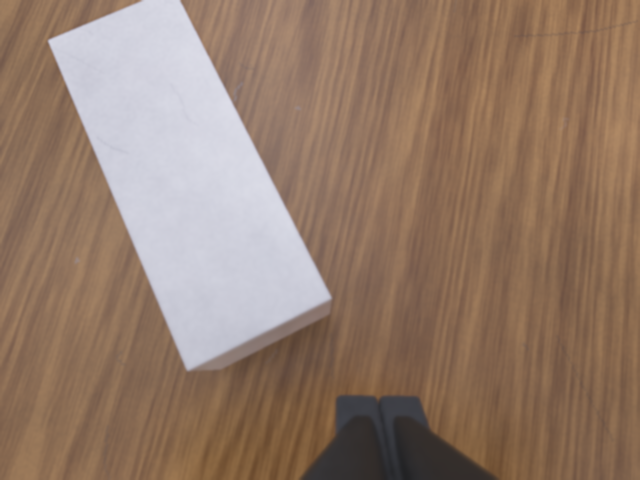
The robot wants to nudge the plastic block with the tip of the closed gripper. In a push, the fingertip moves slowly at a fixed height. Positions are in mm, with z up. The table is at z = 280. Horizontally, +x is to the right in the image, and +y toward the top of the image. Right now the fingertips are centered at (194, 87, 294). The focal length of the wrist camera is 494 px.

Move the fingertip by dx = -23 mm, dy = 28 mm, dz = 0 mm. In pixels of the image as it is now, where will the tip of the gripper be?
(260, 269)

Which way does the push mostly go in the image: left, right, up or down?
up

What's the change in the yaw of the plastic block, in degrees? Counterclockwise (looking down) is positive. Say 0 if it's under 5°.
0

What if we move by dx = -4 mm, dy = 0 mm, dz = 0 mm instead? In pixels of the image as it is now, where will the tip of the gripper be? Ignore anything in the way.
(358, 418)

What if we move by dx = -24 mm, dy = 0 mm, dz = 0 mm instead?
(248, 418)
